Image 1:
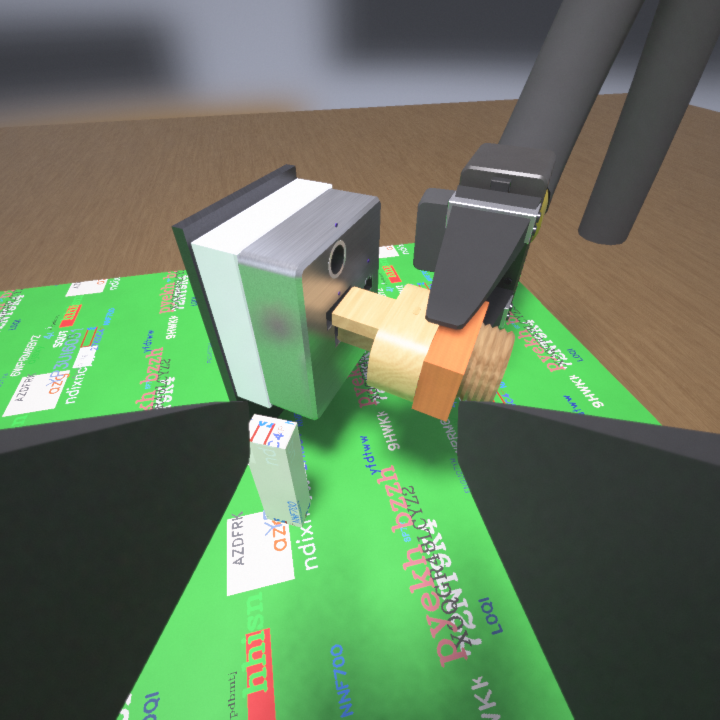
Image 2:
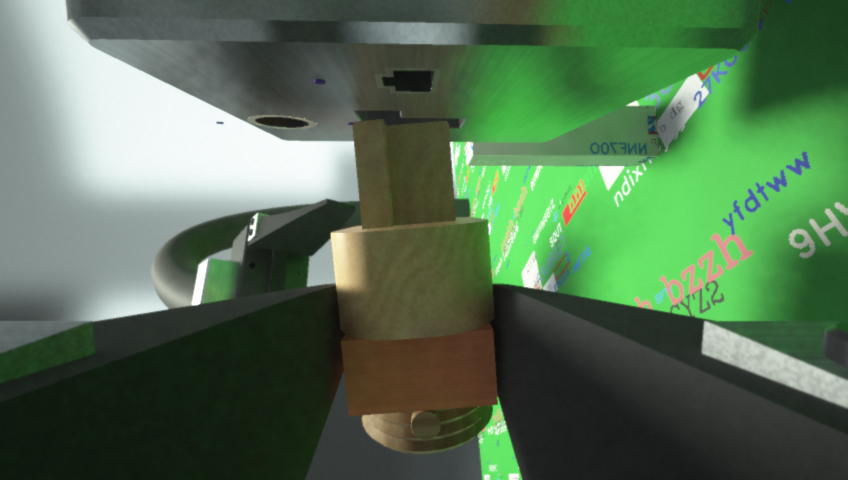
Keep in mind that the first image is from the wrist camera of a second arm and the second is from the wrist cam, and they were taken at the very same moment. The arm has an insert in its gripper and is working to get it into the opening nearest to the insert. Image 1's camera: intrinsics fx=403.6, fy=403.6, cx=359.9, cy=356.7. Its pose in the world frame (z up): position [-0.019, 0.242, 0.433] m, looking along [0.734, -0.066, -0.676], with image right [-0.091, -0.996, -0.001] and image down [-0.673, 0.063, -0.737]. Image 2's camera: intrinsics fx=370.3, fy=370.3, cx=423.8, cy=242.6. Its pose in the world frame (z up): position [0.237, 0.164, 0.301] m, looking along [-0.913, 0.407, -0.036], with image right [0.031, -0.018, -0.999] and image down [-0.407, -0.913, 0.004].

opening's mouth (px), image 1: [340, 320]
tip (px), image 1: [341, 317]
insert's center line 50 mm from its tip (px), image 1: [431, 347]
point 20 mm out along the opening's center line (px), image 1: [374, 330]
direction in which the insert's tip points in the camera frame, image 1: [-0.91, -0.33, 0.24]
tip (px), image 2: [403, 127]
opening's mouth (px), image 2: [412, 123]
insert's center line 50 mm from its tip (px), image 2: [418, 299]
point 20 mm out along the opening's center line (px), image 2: [412, 194]
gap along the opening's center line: 1.2 mm
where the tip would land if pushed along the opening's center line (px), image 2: [403, 123]
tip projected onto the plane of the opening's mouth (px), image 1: [339, 317]

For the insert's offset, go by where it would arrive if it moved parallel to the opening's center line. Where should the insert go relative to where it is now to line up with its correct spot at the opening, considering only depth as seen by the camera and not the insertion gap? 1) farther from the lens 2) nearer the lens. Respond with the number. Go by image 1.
1

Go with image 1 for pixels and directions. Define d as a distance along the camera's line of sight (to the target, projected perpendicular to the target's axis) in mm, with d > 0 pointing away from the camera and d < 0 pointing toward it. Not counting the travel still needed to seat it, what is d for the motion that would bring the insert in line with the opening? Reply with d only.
1.8

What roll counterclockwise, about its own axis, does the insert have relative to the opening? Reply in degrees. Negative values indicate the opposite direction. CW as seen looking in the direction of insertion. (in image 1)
+2

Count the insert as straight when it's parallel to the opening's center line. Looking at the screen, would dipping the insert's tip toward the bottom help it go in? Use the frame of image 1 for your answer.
Yes

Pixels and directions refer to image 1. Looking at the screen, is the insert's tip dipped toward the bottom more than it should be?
No

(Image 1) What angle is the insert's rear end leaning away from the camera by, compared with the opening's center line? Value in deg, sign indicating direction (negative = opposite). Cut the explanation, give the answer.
+4
